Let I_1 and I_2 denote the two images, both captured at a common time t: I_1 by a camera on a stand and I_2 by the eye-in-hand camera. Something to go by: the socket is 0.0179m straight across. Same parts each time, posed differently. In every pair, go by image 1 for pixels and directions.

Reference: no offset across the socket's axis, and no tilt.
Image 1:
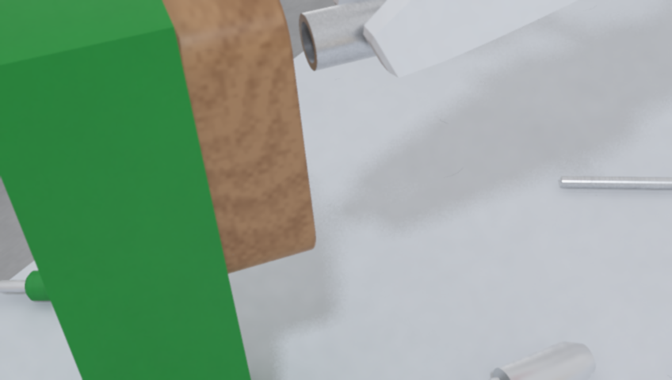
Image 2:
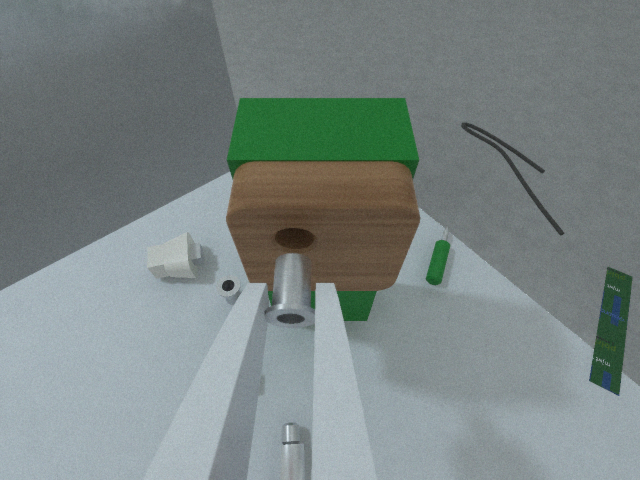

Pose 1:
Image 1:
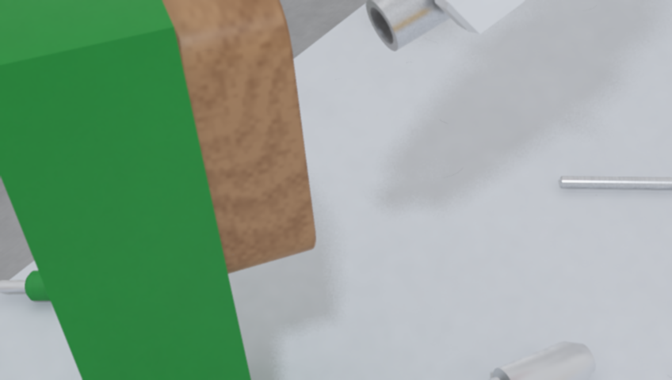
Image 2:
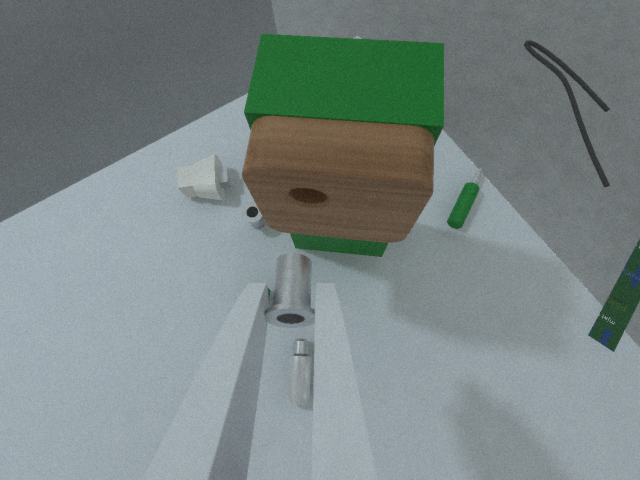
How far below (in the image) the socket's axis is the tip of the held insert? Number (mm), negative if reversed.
0.2
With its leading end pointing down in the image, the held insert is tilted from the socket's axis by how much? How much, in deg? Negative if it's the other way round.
16.7
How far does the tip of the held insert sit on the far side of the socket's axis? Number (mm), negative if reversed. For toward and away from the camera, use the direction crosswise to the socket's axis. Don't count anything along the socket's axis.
-2.3
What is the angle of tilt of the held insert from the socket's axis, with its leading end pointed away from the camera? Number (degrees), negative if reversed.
0.4
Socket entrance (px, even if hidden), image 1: [268, 51]
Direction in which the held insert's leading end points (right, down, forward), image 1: [-0.84, 0.52, -0.15]
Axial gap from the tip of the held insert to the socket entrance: 31.2 mm

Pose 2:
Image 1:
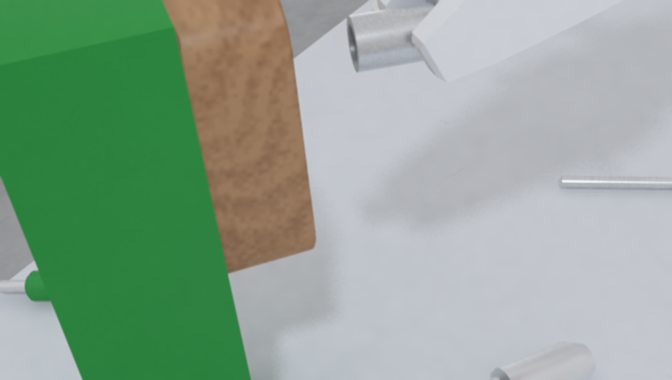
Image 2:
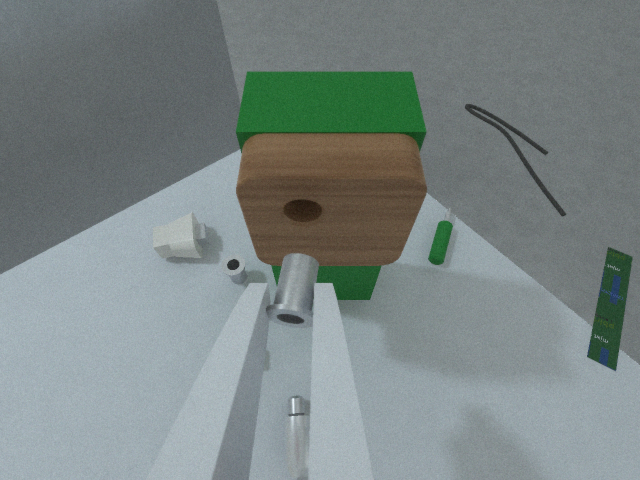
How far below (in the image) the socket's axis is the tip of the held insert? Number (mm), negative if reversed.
3.2
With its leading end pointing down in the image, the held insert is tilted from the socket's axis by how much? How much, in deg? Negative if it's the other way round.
-3.4
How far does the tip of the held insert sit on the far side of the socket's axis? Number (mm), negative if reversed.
1.4
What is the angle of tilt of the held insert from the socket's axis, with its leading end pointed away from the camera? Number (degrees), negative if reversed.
7.2
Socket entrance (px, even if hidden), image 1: [268, 51]
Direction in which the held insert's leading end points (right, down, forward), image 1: [-0.98, 0.18, -0.10]
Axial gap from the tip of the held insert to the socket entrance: 23.2 mm

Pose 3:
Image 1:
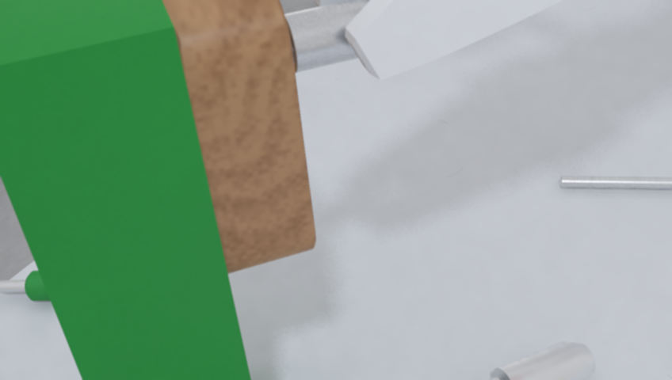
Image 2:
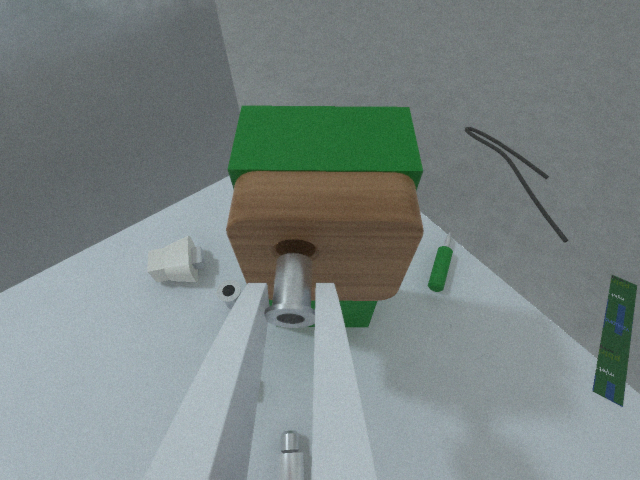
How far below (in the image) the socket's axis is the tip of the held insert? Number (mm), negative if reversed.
-0.7
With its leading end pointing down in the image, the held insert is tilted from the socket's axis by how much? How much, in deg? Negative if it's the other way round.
-0.3
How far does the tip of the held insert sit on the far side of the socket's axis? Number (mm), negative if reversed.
-0.4
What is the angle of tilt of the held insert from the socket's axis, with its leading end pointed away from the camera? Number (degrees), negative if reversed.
0.6
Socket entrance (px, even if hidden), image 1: [268, 51]
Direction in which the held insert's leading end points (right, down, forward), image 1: [-0.95, 0.25, -0.21]
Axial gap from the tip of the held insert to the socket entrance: 5.6 mm

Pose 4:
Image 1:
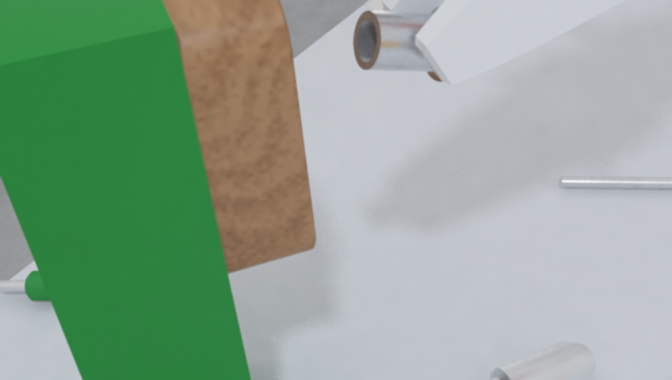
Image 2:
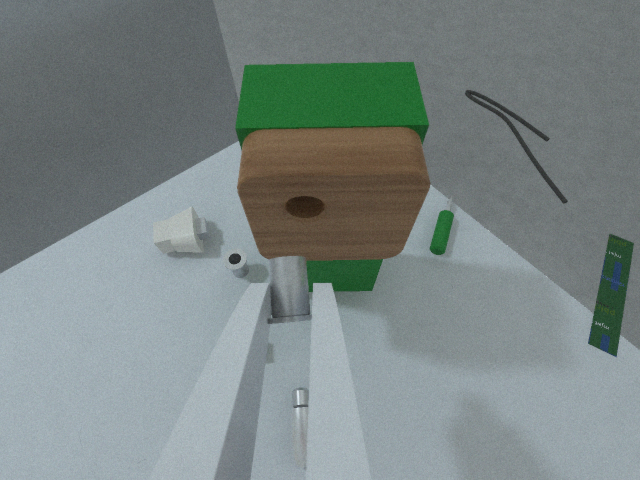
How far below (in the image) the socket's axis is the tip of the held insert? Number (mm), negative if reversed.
3.0
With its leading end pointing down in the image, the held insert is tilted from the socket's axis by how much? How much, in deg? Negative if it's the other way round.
-13.6
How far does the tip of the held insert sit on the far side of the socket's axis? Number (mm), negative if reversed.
-6.5
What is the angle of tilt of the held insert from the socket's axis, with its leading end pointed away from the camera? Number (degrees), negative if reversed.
-12.0
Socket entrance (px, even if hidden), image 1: [268, 51]
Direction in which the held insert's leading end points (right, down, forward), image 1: [-0.90, 0.04, -0.44]
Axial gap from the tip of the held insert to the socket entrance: 24.9 mm

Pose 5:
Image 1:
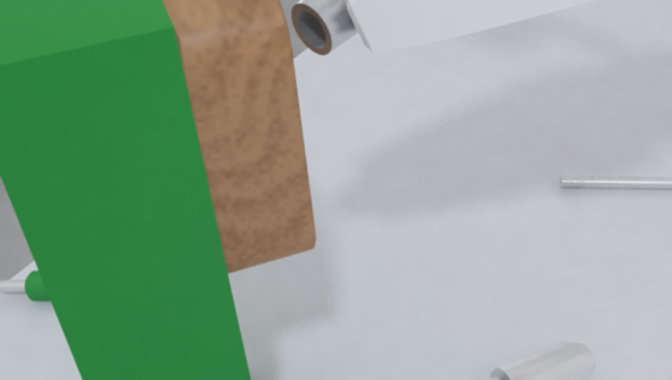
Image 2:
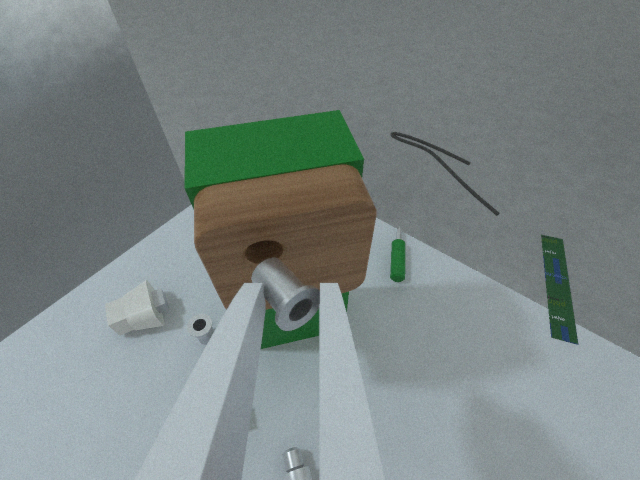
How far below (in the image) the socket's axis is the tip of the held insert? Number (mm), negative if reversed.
-3.1
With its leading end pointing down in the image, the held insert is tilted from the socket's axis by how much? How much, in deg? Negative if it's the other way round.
18.3
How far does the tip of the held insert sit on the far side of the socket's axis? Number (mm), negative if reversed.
-1.5
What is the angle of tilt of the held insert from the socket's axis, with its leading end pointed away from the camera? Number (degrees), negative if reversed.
-18.4
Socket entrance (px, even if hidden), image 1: [268, 51]
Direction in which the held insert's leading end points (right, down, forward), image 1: [-0.70, 0.57, -0.42]
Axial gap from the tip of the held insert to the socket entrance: 12.2 mm
